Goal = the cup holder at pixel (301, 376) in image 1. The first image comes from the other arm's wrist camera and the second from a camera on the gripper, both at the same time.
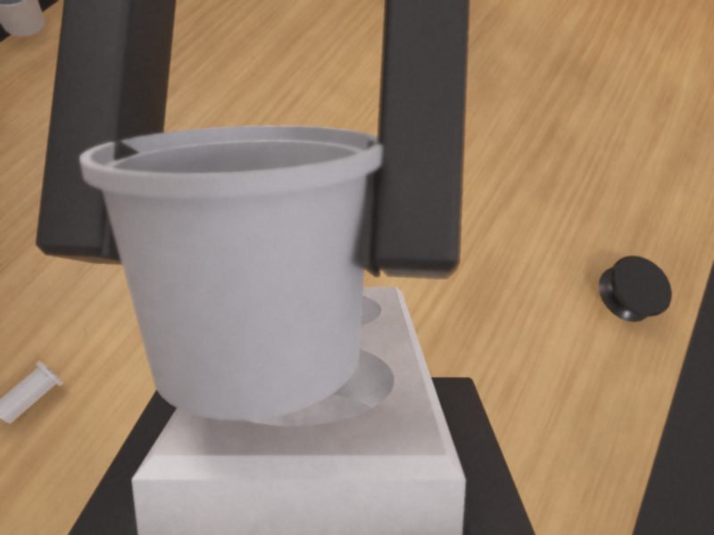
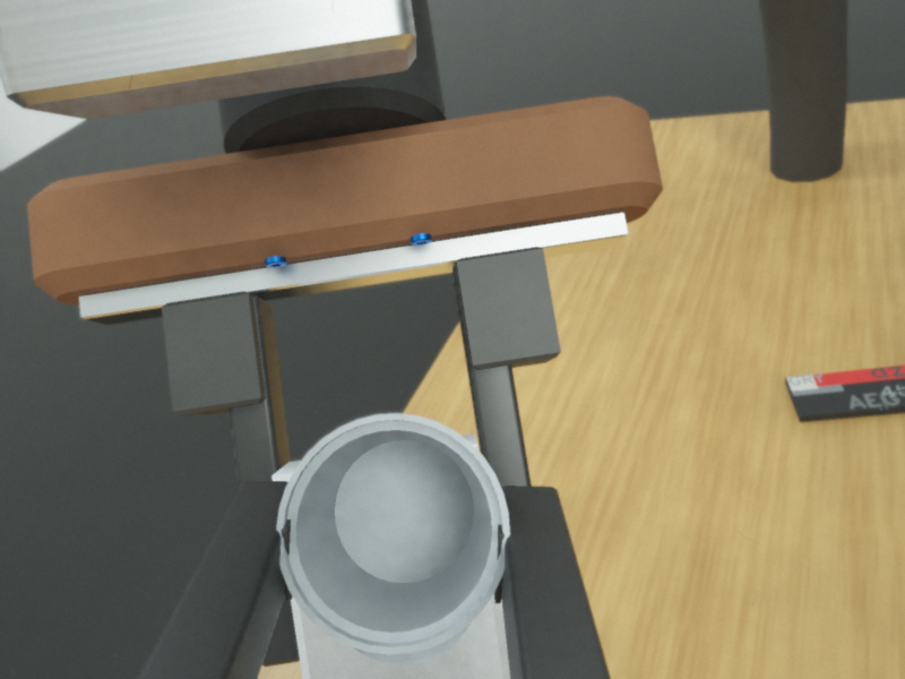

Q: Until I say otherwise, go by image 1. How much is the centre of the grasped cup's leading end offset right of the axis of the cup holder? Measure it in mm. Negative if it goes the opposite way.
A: -6.7
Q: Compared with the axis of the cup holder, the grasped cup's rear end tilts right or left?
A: left
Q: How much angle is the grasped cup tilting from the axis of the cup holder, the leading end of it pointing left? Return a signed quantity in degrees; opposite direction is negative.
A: -2
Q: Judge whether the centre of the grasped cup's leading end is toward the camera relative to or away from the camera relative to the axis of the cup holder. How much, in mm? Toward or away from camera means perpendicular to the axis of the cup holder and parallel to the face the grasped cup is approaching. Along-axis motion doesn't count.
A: 17.8 mm toward
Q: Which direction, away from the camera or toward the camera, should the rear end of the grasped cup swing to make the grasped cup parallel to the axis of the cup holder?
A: away
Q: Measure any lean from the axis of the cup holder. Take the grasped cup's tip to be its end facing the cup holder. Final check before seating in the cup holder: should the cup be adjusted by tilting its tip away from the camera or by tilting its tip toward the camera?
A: It should be adjusted by tilting its tip 8° toward the camera.
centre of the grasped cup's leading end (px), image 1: x=258, y=354
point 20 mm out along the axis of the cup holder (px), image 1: x=299, y=270
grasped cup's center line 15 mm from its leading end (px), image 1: x=249, y=256
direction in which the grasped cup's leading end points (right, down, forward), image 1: [0.02, 0.93, 0.38]
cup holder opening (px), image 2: x=401, y=584
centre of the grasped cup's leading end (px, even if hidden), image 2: x=404, y=509
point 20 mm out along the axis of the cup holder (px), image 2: x=394, y=624
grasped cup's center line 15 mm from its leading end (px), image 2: x=399, y=519
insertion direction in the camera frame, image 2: [0.00, 0.00, 1.00]
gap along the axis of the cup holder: 12.3 mm
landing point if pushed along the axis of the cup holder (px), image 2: x=407, y=495
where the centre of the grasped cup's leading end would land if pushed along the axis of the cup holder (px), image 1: x=262, y=432
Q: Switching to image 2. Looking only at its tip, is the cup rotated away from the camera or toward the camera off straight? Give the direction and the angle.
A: Away from the camera, 8°
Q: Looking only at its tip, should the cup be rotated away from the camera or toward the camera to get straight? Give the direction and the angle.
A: Toward the camera, 8°
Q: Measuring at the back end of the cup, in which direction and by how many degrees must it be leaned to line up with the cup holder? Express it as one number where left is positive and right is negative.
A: -2°
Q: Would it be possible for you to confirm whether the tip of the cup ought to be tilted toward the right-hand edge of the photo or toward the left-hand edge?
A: It ought to be tilted toward the left-hand edge.
